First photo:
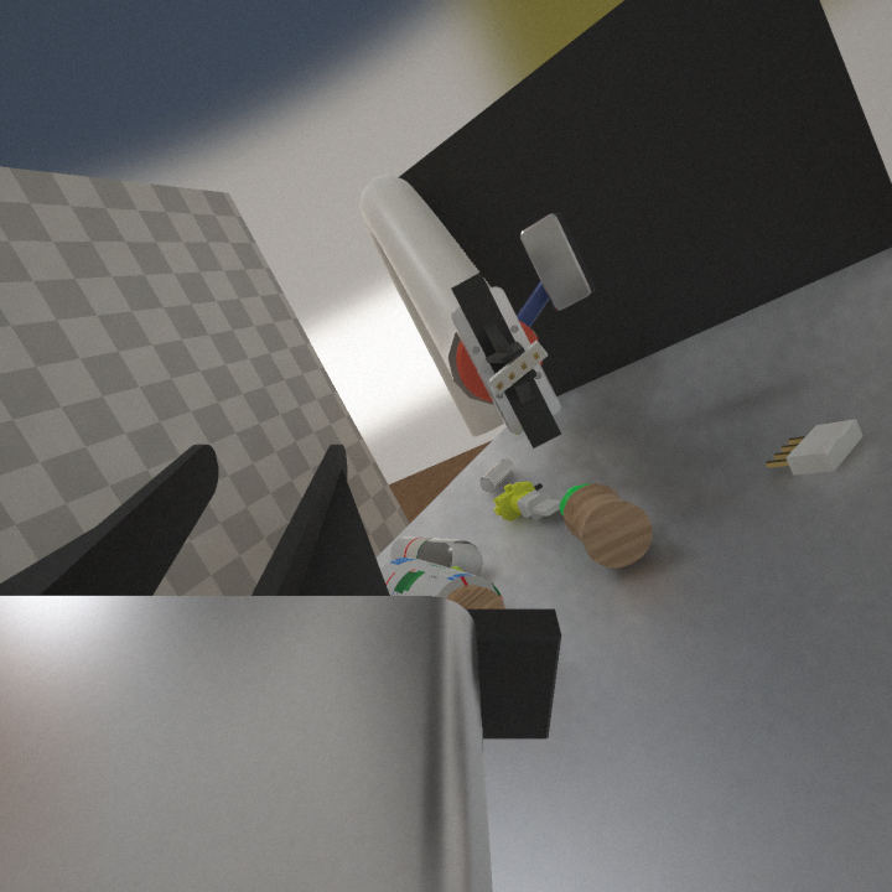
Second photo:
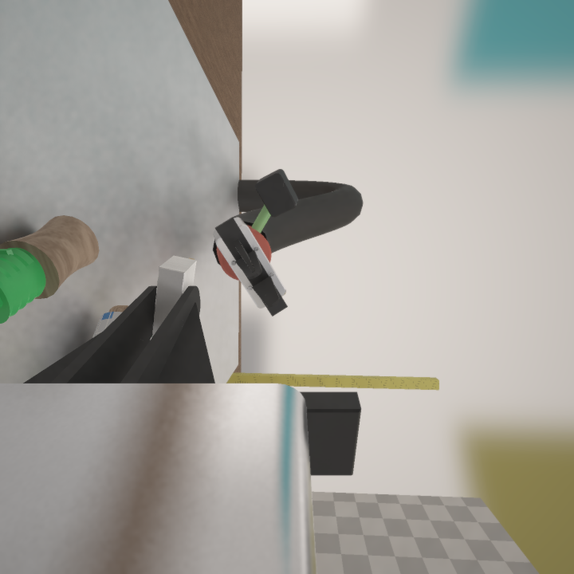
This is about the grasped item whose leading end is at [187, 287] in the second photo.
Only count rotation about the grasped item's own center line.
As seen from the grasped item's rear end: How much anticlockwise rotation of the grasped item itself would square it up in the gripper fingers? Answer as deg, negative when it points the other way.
+12.4
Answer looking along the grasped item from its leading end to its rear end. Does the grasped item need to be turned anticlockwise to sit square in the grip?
no
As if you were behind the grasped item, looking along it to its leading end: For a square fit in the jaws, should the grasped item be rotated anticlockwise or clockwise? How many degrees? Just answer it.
12.4° anticlockwise
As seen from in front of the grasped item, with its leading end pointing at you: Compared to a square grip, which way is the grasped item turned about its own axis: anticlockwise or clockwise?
anticlockwise
